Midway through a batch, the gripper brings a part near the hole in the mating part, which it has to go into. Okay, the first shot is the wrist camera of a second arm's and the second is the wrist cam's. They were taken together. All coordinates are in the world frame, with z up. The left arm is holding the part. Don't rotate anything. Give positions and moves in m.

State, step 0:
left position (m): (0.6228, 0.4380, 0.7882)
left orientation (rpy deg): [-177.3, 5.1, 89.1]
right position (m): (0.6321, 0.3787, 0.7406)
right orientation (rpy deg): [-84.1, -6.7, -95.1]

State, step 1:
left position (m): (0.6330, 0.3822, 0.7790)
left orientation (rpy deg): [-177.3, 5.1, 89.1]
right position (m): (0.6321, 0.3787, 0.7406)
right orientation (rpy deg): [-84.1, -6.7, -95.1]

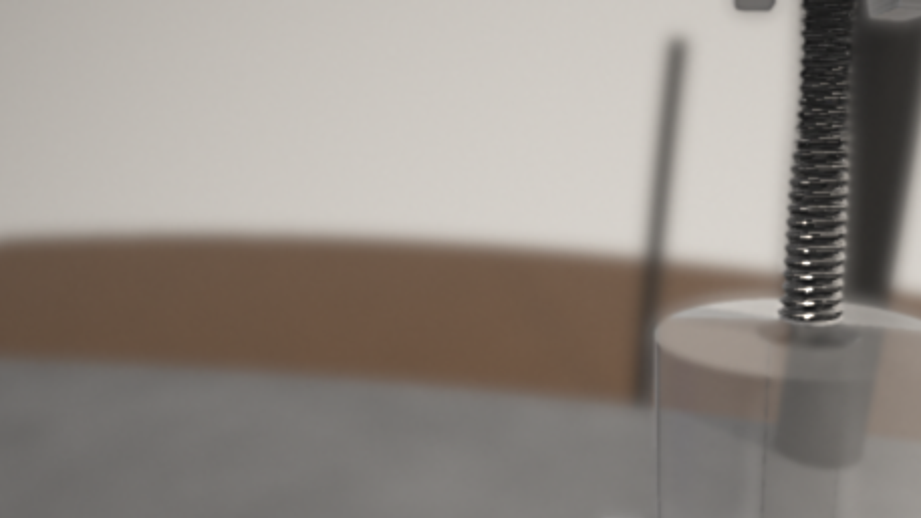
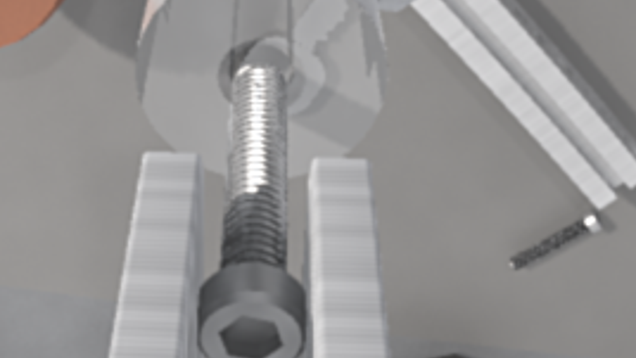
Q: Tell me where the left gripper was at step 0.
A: (0.6228, 0.4380, 0.7882)
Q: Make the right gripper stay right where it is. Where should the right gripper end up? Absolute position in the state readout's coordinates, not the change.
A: (0.6321, 0.3787, 0.7406)
